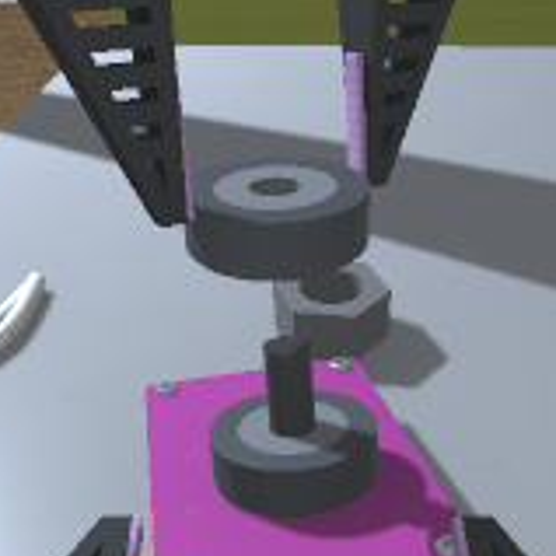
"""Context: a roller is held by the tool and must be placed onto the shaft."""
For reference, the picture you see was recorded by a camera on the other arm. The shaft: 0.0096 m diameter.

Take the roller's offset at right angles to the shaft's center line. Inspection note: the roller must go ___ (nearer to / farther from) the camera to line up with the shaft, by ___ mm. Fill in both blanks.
Nearer to, 3.8 mm
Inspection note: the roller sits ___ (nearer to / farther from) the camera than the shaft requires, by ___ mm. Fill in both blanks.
Farther from, 3.8 mm
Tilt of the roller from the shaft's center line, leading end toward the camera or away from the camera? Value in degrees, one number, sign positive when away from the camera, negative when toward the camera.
8
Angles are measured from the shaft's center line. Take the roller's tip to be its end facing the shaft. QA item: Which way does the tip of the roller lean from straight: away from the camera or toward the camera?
The tip leans 8° away from the camera.
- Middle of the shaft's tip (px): (286, 344)
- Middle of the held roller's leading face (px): (277, 242)
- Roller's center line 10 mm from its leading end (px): (275, 192)
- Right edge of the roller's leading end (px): (368, 238)
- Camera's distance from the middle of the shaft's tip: 16.0 cm
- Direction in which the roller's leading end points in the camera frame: [0.03, 0.84, 0.54]
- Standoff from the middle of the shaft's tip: 19.7 mm
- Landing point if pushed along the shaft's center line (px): (284, 337)
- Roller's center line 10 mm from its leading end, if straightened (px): (273, 190)
